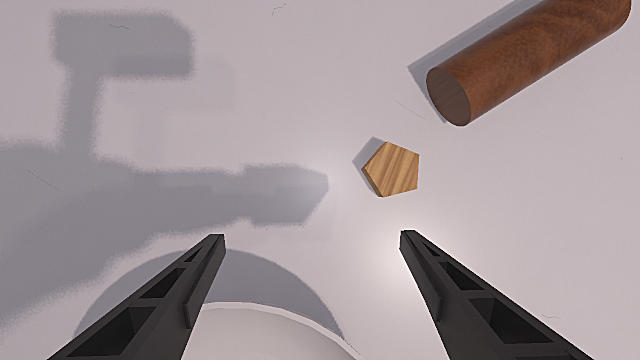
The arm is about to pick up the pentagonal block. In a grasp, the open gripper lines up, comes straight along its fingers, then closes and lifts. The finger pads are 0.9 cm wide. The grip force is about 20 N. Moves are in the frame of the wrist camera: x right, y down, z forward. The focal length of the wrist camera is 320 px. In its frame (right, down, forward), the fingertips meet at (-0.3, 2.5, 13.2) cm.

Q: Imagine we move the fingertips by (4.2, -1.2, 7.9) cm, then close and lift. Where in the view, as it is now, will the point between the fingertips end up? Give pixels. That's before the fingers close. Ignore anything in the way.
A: (379, 200)

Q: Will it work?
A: No

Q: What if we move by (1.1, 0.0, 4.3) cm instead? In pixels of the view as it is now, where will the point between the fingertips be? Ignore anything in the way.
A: (334, 226)

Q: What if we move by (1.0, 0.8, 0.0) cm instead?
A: (337, 260)
